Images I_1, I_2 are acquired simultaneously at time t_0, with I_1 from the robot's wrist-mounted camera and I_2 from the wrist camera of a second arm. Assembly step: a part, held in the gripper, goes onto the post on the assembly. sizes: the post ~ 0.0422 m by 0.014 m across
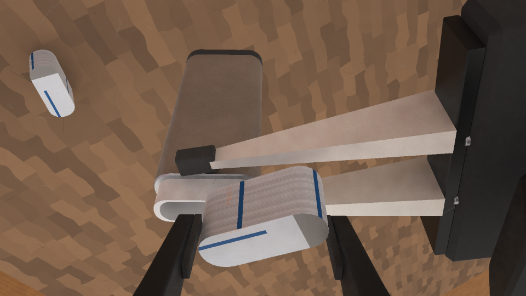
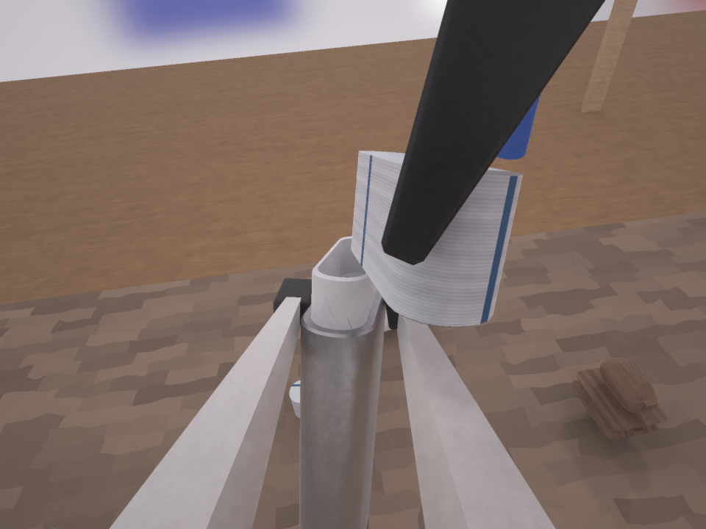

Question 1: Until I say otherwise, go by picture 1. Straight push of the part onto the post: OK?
Not yet. Twist the part 22 degrees clockwise, as seen from its rear end. Shift the part 23.0 mm left and 18.8 mm to the far side. Then slide it straight on.

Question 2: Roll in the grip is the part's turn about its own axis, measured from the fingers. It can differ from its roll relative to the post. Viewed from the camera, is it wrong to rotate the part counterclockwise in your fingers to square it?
Yes

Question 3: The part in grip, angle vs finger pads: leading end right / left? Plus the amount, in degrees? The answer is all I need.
0 degrees
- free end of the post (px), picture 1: (203, 211)
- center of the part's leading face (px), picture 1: (262, 193)
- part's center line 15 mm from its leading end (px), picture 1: (262, 223)
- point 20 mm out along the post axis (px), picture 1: (198, 251)
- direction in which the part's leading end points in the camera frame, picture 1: [0.01, -0.64, 0.77]
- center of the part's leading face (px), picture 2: (409, 274)
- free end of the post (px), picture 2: (352, 254)
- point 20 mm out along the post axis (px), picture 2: (355, 181)
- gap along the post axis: 4.7 mm
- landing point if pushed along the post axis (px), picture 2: (407, 295)
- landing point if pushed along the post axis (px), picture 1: (262, 184)

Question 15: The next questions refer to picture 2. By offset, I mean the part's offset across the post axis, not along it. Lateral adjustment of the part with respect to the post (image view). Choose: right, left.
Left

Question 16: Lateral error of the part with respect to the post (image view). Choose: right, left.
Right
